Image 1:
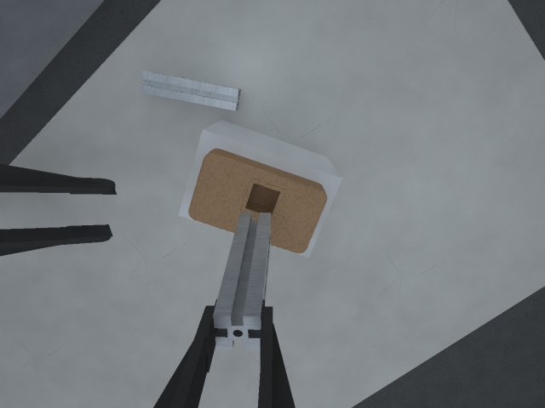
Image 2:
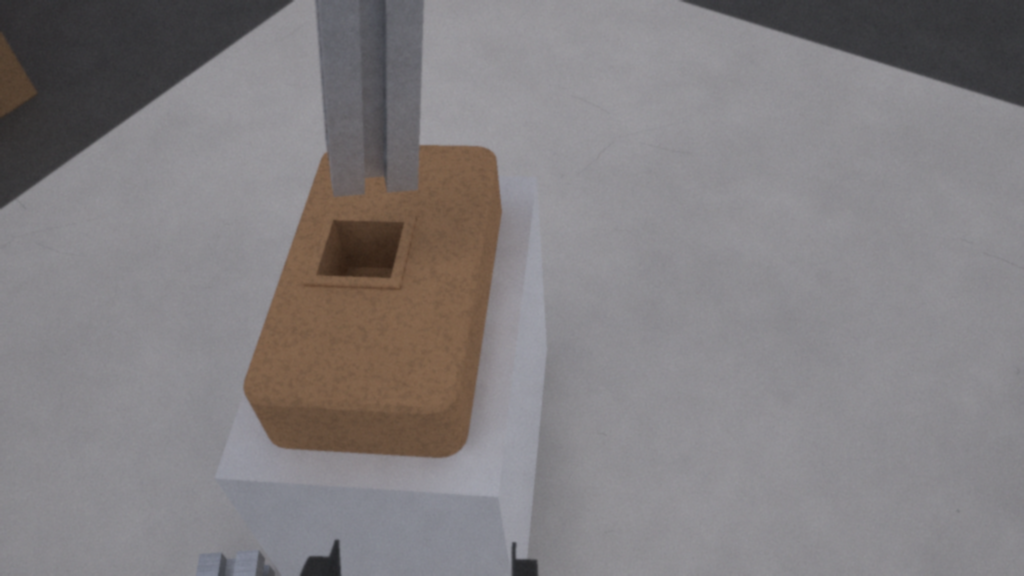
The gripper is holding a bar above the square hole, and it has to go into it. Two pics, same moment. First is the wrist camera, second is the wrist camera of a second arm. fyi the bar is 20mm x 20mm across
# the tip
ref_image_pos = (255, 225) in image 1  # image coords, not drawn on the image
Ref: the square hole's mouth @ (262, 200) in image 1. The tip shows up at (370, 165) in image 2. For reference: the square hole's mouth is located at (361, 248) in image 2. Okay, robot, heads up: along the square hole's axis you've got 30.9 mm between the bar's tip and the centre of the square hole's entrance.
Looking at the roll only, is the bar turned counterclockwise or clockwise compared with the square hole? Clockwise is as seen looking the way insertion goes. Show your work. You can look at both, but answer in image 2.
Across its tip, its midline runs from (329, 168) to (411, 162)
Matched to the square hole, that would run from (330, 159) to (411, 171)
So it's rolled about 19° counterclockwise
Final answer: counterclockwise

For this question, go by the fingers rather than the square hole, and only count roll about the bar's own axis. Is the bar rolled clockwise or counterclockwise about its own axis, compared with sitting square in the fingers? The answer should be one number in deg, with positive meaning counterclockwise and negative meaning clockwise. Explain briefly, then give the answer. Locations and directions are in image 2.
Across its tip, its midline runs from (329, 168) to (411, 162)
Square in the fingers, that would run from (329, 168) to (411, 162)
So it's rolled about 0°
Final answer: 0

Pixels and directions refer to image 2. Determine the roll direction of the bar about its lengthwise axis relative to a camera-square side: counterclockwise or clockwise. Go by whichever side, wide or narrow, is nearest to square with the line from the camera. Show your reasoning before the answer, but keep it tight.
Across its tip, its midline runs from (329, 168) to (411, 162)
Square to the camera, that would run from (329, 165) to (411, 165)
So it's rolled about 6° counterclockwise
Final answer: counterclockwise

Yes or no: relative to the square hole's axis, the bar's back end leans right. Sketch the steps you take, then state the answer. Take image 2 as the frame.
Tip at (370, 165)
30 mm back along its center line: (368, 61)
If it were straight, that would be at (344, 62)
The difference has a component of 22.8 px right
At about 4.61 px/mm, that's 22.8 / 4.61 = 4.9 mm
Its back end leans asin(4.9 / 30) = 9° that way, so its tip points left
Final answer: yes

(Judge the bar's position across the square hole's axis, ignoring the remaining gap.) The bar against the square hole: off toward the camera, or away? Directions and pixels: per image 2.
toward the camera

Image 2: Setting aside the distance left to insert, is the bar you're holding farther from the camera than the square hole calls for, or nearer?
Nearer
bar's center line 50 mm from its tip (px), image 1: (247, 274)
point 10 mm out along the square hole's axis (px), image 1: (262, 204)
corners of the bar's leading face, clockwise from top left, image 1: (240, 212), (271, 212), (271, 239), (241, 238)
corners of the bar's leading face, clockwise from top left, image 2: (325, 141), (405, 135), (418, 190), (333, 197)
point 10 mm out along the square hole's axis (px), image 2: (353, 222)
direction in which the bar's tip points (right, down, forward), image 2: [-0.10, 0.63, 0.77]
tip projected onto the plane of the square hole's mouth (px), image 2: (392, 250)
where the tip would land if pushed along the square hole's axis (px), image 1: (258, 210)
